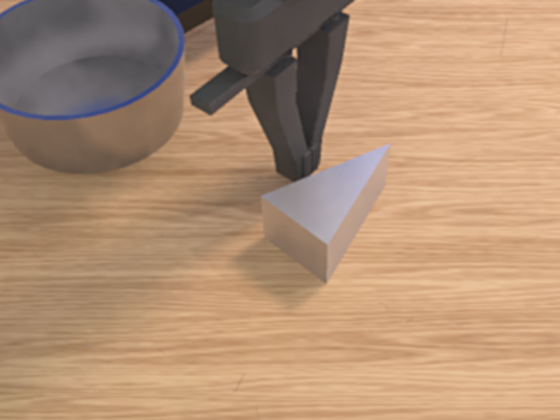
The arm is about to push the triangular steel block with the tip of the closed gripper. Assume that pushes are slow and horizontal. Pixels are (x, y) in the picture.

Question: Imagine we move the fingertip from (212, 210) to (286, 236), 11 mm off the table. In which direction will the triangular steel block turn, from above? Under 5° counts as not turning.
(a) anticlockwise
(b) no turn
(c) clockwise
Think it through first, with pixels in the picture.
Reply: In the picture, it goes mostly right.
The center of mass is at (327, 214). Projected to the push's height, it's at (326, 220).
The push's line passes below the center of mass.
Pushing right, below the center of mass, turns it counterclockwise.
Answer: a
